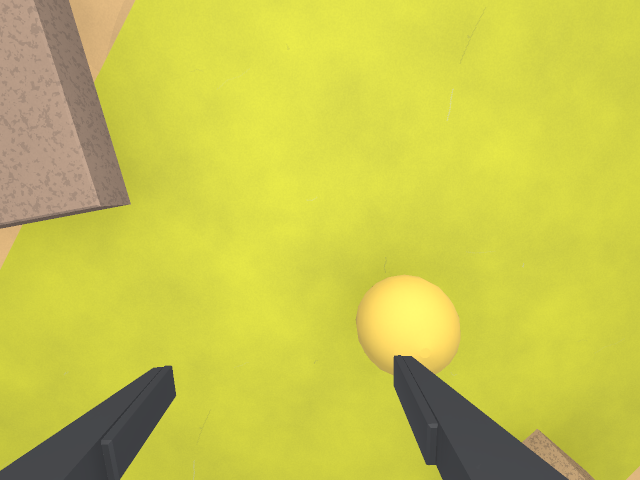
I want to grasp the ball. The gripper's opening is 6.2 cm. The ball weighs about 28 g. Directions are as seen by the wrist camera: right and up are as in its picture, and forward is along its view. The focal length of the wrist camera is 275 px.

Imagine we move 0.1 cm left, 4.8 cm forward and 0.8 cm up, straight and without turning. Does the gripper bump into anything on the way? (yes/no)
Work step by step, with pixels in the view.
Path of the gripper's tip: (284, 374) to (295, 305)
Height above the table: 6.7 cm to 1.8 cm
After 2.9 cm, a finger hits the ball at (383, 333).
Answer: yes

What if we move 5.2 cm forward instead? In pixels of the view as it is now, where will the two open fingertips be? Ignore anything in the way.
(233, 324) and (365, 318)

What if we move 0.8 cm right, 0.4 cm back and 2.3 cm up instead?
(198, 302) and (428, 292)
